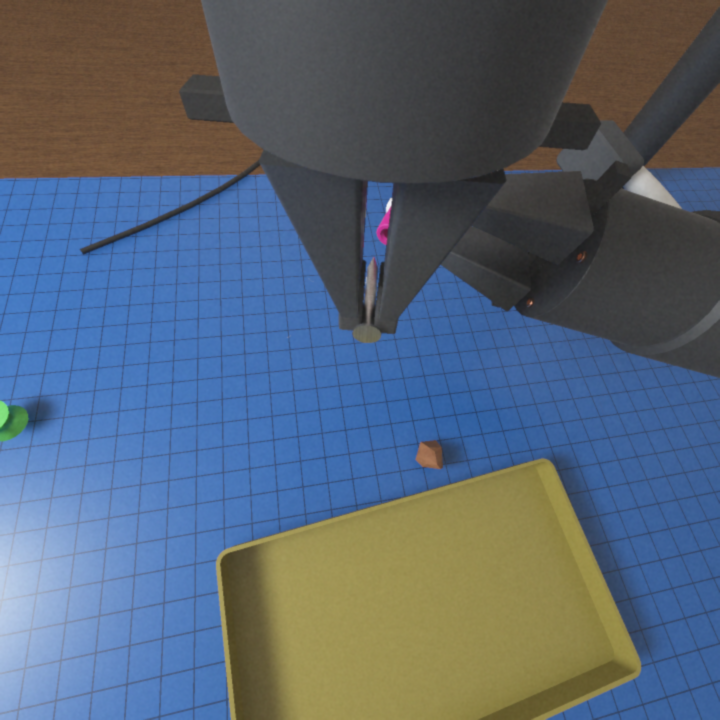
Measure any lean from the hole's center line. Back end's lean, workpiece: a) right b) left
a

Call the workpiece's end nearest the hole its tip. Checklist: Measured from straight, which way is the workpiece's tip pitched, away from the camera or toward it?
The tip is pitched 10° away from the camera.

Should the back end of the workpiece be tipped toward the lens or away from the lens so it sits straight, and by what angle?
Away from the lens, 10°

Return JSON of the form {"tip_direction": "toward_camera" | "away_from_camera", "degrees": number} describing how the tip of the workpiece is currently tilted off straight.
{"tip_direction": "away_from_camera", "degrees": 10}

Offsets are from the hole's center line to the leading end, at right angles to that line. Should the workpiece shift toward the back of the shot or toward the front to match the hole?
Toward the front

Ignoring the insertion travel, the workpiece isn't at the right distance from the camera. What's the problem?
It's too far from the camera.

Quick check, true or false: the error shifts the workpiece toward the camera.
False

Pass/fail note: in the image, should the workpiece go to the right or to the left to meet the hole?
To the right
